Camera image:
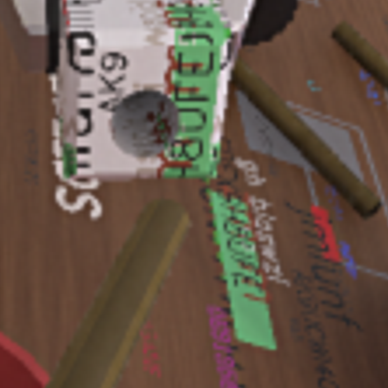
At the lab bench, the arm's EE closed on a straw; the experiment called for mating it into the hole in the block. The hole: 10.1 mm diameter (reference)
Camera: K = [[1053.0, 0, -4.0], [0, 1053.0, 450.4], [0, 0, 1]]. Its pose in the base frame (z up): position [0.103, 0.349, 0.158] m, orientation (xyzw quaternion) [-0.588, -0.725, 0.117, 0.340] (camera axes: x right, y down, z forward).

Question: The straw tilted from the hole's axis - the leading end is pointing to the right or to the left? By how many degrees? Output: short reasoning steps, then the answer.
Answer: Leading end at [164, 222]
30 mm back along its center line: [107, 334]
If it were straight, that would be at [195, 339]
The difference has a component of 83.6 px to the left
At about 8.53 px/mm, that's 83.6 / 8.53 = 9.8 mm
Its tail end leans asin(9.8 / 30) = 19° that way, so its leading end points to the right
=> Right, 19°
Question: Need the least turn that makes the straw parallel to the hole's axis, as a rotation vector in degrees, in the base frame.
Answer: [-4, -8, 18]
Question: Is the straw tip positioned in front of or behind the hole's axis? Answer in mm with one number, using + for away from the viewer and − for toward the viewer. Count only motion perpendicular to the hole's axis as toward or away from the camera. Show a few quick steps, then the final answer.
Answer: Leading end at [164, 222], hole at [145, 124]
Gap along the axis ≈ 12.3 mm
Pushed straight in, it lands at [154, 184]
Its miss has a component of 59.7 px away from the viewer
Scale that way ≈ 6.37 px/mm
Offset = 59.7 / 6.37 = 9.4 mm
=> 9.4
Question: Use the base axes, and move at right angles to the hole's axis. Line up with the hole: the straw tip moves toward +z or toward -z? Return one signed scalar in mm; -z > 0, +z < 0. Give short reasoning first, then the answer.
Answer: Move to the right ≈ 1.0 mm, along [-0.14, 0.76, 0.64]
Move away from the viewer ≈ -9.4 mm, along [0.16, 0.65, -0.74]
z: 1.0 × 0.64 + -9.4 × -0.74 = 7.6 mm
=> -7.6
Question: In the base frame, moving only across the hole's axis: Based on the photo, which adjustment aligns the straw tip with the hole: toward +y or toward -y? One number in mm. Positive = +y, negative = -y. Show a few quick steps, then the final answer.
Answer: Move to the right ≈ 1.0 mm, along [-0.14, 0.76, 0.64]
Move away from the viewer ≈ -9.4 mm, along [0.16, 0.65, -0.74]
y: 1.0 × 0.76 + -9.4 × 0.65 = -5.4 mm
=> -5.4
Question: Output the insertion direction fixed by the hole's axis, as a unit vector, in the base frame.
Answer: [-0.98, 0.00, -0.22]
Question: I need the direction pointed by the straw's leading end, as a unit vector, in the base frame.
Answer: [-0.95, 0.31, -0.07]
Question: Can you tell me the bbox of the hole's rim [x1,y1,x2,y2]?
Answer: [110, 89, 180, 157]
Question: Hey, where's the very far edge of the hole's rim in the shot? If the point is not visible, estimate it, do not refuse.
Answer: [153, 155]
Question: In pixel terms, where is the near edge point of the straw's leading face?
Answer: [158, 198]
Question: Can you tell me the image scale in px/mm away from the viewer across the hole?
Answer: 6.6
